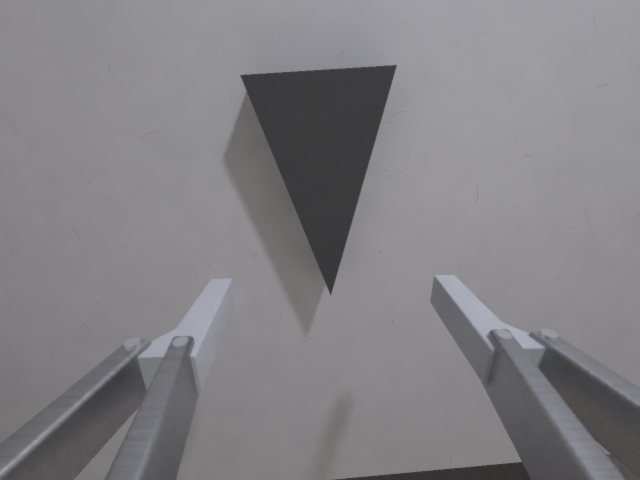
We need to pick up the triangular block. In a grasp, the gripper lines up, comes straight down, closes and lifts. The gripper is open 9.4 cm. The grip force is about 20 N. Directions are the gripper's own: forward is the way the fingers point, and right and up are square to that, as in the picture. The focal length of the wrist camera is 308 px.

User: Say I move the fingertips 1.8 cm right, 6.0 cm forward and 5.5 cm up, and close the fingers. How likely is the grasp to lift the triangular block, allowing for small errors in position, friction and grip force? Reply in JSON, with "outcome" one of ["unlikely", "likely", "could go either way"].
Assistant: {"outcome": "could go either way"}

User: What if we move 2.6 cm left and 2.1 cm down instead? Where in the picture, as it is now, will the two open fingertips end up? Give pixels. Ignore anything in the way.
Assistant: (184, 330) and (374, 326)

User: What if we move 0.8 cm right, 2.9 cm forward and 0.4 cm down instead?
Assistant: (261, 271) and (427, 269)

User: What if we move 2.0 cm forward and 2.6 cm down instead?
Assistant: (246, 314) and (413, 311)

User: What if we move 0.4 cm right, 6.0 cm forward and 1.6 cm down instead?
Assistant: (262, 265) and (401, 263)

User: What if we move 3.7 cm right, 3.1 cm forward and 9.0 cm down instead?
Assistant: (314, 383) and (451, 379)

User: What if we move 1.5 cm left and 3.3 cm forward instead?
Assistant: (219, 262) and (384, 259)

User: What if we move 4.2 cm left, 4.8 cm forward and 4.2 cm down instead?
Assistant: (193, 310) and (335, 307)

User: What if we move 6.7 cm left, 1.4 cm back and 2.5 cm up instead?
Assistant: (47, 259) and (288, 256)
